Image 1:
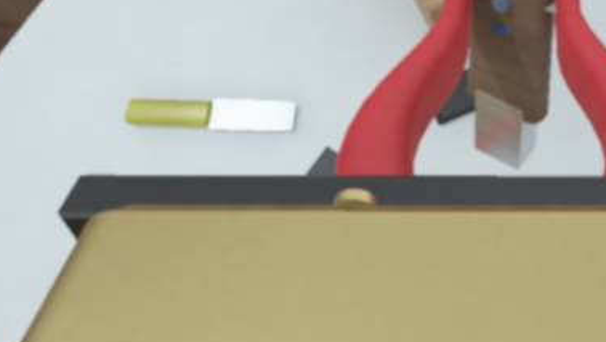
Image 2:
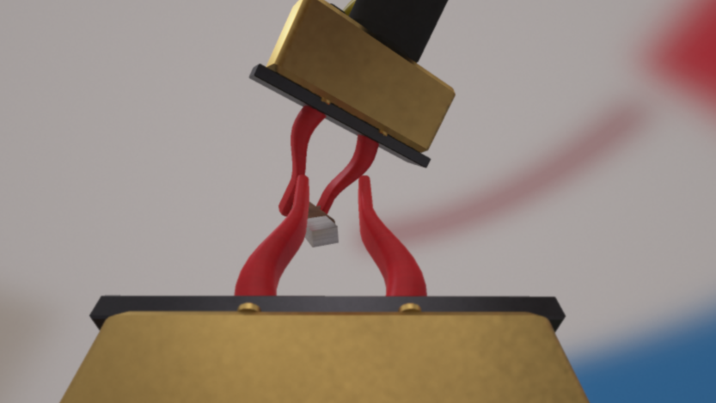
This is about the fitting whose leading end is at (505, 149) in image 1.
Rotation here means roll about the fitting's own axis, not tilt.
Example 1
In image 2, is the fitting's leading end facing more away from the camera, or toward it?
Toward
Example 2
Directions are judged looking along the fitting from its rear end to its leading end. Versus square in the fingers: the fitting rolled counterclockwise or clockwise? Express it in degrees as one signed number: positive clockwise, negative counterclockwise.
30
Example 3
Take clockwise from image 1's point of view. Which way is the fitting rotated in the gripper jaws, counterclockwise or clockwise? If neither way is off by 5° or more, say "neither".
Clockwise
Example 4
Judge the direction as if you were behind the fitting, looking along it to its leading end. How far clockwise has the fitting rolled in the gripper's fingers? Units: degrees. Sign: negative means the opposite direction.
30
